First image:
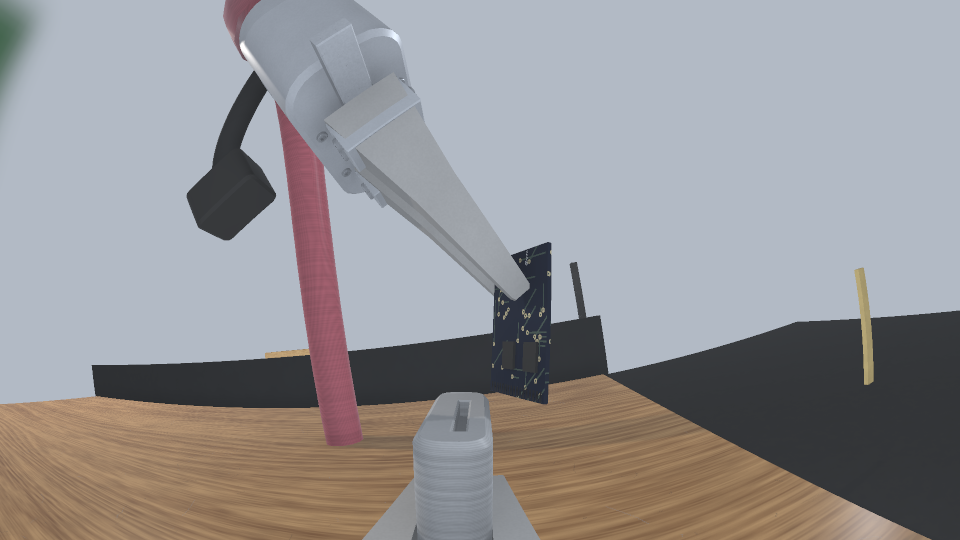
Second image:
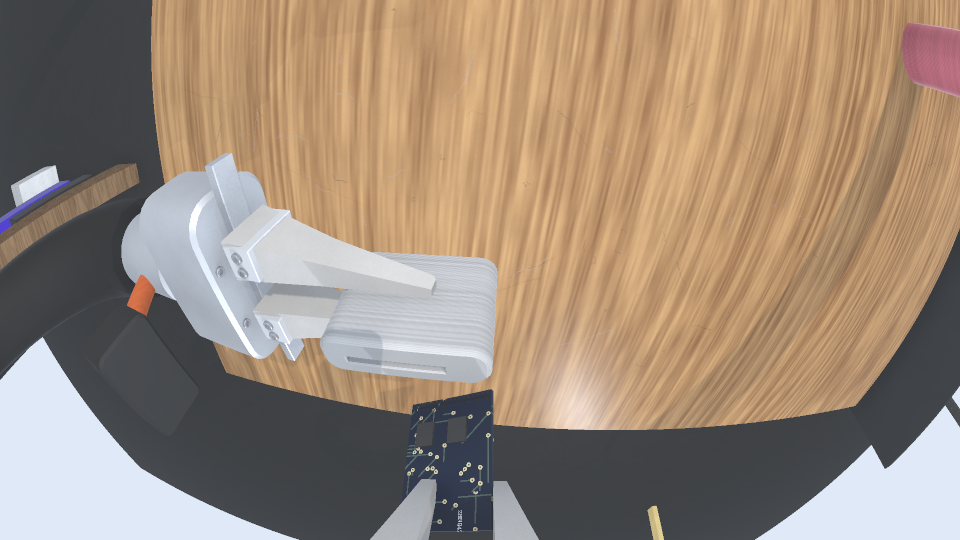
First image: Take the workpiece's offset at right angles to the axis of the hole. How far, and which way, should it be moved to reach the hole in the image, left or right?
17.6 mm left
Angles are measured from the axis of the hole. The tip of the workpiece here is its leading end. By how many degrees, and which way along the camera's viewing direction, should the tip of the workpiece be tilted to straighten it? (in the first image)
3° away from the camera
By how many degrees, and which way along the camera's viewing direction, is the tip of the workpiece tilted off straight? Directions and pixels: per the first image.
3° toward the camera
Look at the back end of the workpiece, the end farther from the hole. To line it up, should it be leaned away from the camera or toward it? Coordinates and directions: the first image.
Toward it
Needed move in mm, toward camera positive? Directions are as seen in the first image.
21.1 mm
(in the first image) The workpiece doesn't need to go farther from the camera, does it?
No, it doesn't.
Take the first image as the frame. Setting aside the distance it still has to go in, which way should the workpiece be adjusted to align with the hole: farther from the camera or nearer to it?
Nearer
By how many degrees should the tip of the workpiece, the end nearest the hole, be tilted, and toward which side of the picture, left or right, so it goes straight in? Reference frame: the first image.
2° to the right
